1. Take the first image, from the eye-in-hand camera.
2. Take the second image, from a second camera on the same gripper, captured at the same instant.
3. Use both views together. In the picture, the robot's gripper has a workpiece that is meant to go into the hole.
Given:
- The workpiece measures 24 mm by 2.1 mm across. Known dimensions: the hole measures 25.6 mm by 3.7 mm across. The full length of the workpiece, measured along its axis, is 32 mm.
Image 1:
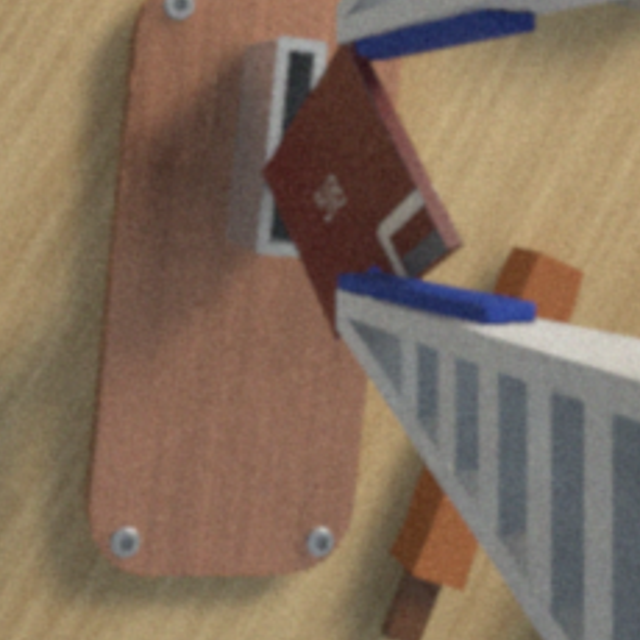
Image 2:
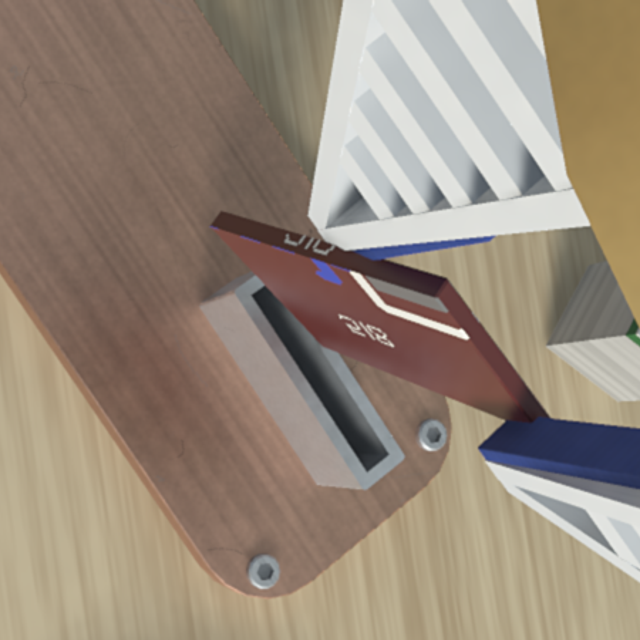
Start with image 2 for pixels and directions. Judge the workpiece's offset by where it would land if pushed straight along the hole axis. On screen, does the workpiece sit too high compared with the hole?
Yes
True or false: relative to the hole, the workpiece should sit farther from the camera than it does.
True
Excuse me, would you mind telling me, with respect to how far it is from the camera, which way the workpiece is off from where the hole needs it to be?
Too near the camera
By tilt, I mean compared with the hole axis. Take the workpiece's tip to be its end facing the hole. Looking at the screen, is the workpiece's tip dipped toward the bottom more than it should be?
No
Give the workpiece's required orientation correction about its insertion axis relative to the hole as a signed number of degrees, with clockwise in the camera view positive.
21°
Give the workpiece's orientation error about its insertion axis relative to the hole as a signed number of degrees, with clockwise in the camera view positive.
-21°
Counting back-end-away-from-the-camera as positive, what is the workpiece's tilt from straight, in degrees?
16 degrees
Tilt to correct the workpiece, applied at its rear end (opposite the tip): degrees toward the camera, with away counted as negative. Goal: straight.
16°
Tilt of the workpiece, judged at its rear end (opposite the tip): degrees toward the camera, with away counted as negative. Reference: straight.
-16°
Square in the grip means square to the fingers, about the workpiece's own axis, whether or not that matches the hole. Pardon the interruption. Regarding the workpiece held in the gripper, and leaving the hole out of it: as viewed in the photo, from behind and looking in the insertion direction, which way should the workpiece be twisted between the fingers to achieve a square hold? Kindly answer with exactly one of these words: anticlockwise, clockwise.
clockwise
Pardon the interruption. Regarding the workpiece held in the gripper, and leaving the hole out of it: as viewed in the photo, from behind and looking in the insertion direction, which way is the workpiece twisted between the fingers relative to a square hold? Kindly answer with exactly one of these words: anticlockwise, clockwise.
anticlockwise
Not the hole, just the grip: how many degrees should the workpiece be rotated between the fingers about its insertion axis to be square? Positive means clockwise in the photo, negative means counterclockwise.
16°
